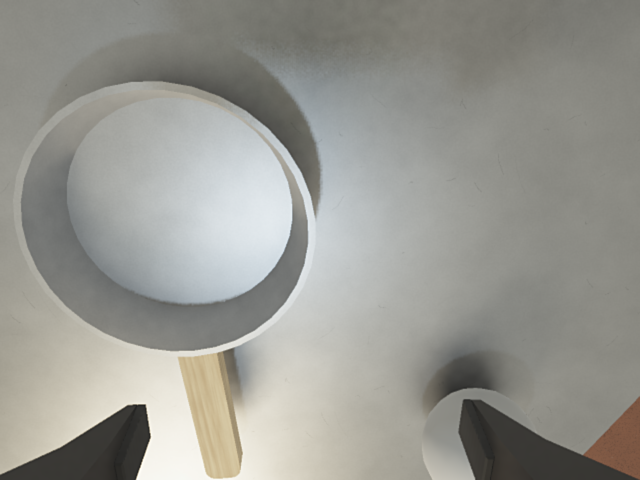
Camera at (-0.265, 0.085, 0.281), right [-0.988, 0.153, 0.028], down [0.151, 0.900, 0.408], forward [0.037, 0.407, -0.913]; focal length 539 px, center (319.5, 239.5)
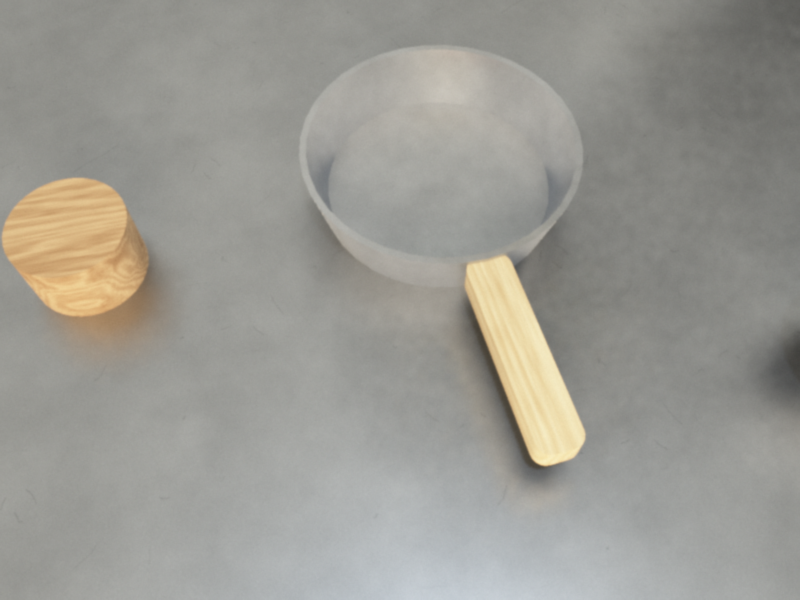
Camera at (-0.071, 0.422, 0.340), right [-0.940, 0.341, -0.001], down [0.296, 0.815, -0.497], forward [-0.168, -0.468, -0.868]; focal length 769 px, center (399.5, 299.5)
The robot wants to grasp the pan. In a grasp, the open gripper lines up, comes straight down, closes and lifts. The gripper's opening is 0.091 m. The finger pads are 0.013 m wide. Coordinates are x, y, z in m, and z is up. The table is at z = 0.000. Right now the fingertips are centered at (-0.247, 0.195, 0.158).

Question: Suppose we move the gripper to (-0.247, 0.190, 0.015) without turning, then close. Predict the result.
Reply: It swings in the fingers, since they grip too far from its center of mass.

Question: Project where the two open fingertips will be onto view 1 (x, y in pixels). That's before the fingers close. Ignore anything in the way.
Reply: (217, 219) and (388, 218)
